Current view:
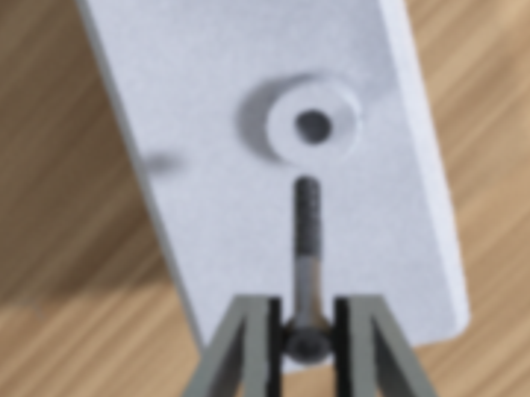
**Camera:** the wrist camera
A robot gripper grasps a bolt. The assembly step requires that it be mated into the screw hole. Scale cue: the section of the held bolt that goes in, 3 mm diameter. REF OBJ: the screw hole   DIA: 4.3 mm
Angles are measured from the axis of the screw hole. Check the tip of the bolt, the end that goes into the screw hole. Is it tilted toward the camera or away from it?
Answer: Toward the camera
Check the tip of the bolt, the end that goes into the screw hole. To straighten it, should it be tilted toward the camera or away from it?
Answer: Away from it
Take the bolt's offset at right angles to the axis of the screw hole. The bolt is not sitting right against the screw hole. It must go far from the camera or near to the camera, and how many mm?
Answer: Near to the camera, by 3.2 mm.
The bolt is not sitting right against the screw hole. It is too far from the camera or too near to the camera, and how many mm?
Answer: Too far from the camera, by 3.2 mm.
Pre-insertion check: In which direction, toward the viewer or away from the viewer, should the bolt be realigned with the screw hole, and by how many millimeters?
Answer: Toward the viewer, 3.2 mm
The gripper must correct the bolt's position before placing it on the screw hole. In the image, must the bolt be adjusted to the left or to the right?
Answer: To the right
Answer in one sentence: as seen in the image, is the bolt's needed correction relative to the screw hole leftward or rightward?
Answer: Its needed correction is rightward.
